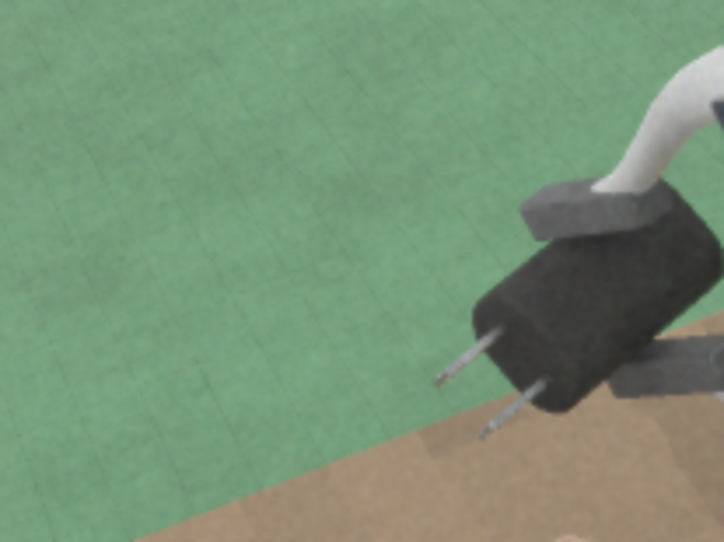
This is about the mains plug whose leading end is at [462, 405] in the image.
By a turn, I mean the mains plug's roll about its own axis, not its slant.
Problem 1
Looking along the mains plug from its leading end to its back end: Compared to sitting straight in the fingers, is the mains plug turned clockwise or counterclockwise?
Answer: counterclockwise

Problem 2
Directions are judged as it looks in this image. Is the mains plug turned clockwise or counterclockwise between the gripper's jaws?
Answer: counterclockwise
